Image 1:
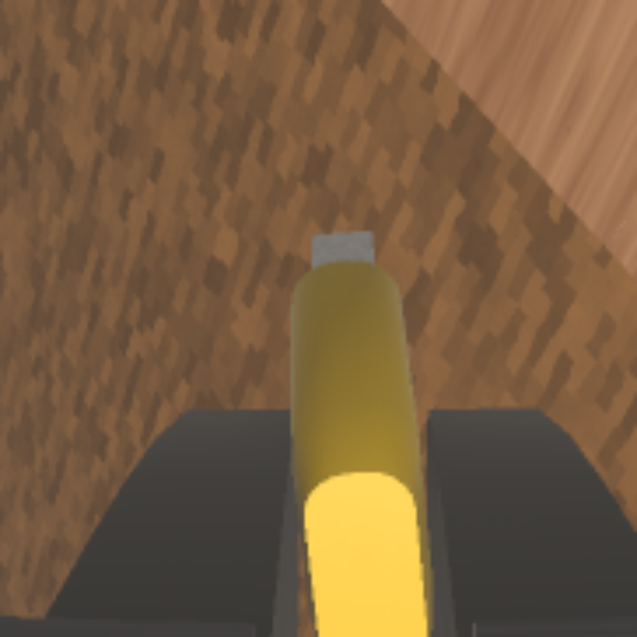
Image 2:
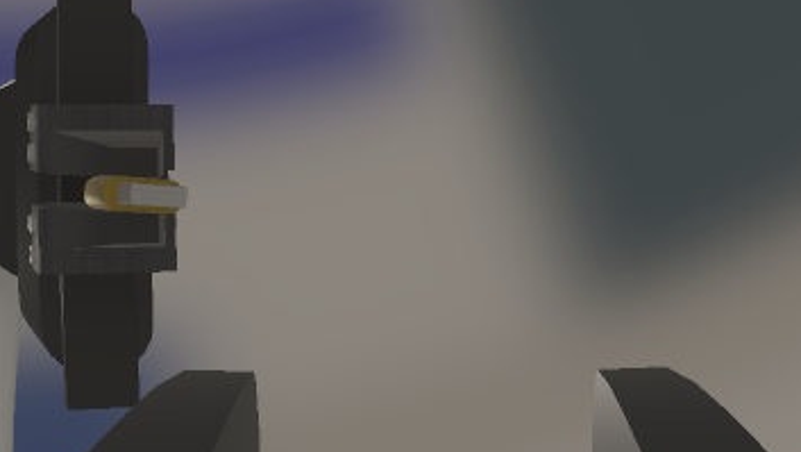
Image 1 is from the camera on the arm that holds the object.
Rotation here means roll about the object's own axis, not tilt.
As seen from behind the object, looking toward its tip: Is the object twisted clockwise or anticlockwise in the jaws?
Anticlockwise
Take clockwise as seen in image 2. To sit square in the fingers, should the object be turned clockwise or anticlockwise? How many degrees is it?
Anticlockwise, 5°
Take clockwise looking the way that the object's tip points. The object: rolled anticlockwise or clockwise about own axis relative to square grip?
Anticlockwise
